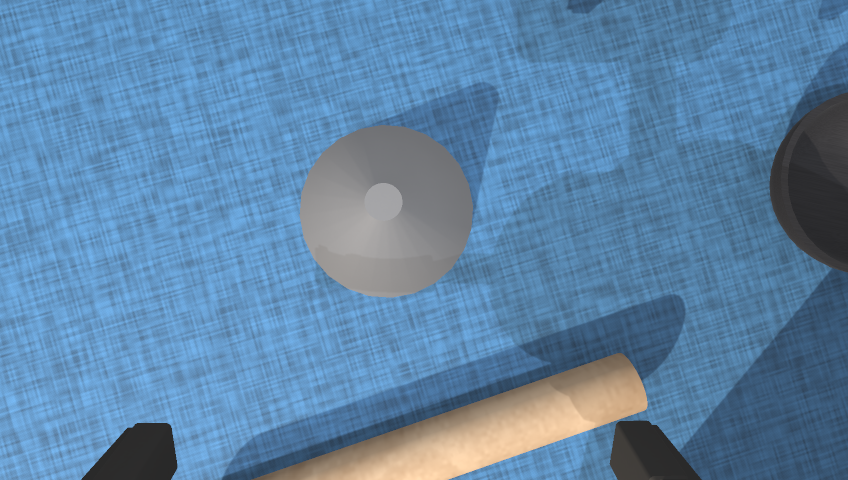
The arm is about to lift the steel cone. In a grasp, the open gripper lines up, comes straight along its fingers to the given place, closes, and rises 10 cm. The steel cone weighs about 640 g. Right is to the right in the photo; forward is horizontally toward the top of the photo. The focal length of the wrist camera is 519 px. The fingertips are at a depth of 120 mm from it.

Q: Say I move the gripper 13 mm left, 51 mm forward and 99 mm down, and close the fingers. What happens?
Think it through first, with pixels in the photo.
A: Open fingertips: (250, 237) and (488, 239)
Their height above the table: 22 mm
Way in: clear.
The fingers overlap it by 10 mm from their tips.
They meet a corner or a slope.
That's too steep for friction to hold.
Answer: It slips out of the fingers as they lift.

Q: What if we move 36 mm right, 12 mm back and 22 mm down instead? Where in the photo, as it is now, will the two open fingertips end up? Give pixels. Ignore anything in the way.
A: (346, 459) and (709, 457)

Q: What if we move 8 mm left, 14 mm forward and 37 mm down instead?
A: (203, 354) and (538, 354)
